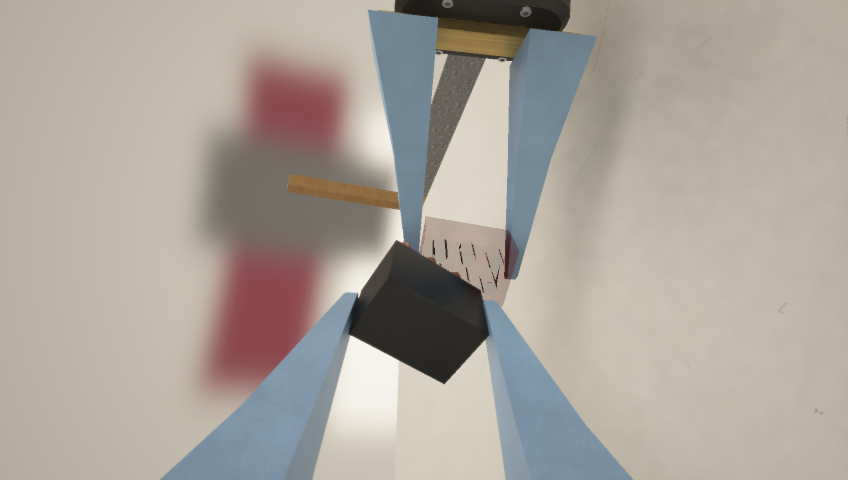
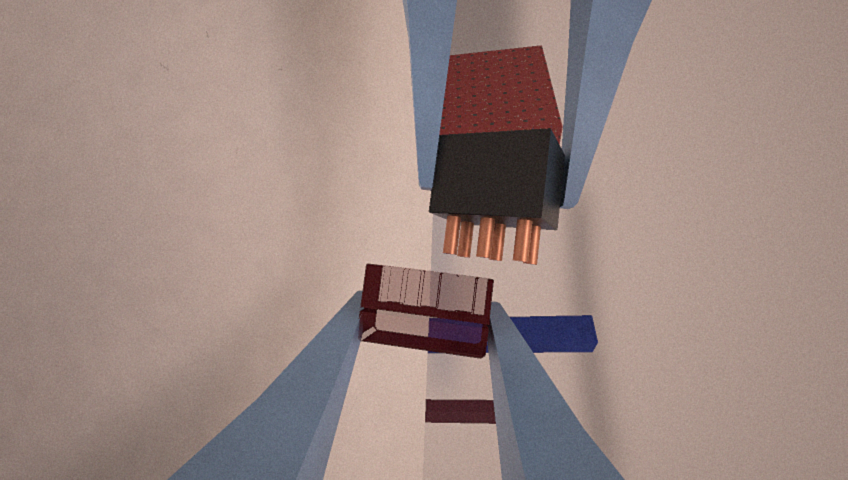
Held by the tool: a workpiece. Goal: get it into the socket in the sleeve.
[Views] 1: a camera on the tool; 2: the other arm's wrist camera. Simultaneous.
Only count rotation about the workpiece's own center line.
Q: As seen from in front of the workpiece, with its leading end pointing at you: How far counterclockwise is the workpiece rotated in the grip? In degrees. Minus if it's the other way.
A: 30

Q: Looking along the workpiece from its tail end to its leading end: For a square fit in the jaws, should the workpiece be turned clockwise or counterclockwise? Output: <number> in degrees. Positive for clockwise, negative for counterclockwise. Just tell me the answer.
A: -30
